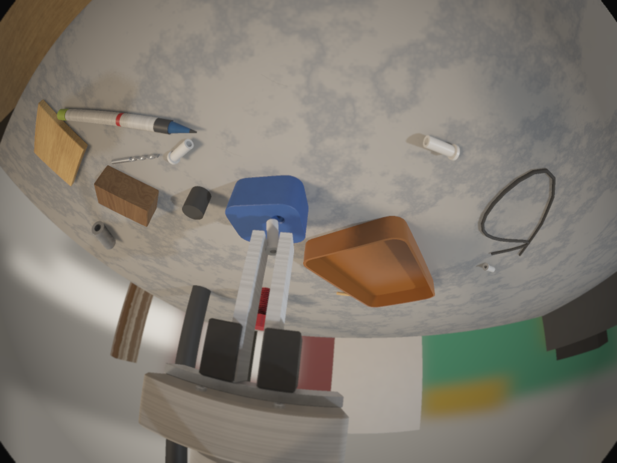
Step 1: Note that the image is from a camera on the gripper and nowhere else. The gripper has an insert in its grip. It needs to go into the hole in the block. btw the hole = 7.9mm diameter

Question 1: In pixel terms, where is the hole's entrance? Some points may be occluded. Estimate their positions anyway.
(278, 219)
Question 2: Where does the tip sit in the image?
(272, 222)
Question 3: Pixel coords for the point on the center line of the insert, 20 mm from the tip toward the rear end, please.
(273, 249)
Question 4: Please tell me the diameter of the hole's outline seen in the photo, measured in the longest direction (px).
12 px
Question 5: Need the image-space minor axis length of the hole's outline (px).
7 px
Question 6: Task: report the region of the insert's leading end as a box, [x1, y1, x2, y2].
[266, 219, 278, 225]
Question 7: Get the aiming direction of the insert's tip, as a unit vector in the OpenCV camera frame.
[-0.12, -0.83, 0.55]
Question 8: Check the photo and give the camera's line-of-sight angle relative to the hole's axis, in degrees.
55 degrees
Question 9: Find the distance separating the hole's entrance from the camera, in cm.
15.7 cm
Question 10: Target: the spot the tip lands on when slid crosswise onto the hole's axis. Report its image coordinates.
(277, 225)
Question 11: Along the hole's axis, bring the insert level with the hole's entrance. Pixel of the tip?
(273, 217)
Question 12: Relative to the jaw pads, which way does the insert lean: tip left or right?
left
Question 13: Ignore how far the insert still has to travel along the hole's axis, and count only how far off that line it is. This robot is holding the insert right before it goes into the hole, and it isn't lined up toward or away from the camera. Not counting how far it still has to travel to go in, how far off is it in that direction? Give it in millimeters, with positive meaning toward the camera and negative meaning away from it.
+2.0 mm
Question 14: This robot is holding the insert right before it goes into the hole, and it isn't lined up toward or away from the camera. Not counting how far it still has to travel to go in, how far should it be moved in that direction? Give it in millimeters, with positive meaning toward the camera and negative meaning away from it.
-2.0 mm
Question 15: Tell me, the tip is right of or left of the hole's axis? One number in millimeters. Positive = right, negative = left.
-3.4
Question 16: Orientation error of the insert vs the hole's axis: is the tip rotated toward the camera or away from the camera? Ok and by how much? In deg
away, 3 degrees
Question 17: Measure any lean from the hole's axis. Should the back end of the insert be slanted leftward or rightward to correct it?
It should be slanted leftward.
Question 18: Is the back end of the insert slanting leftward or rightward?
It slants rightward.
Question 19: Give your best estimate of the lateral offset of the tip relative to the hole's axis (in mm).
3.9 mm
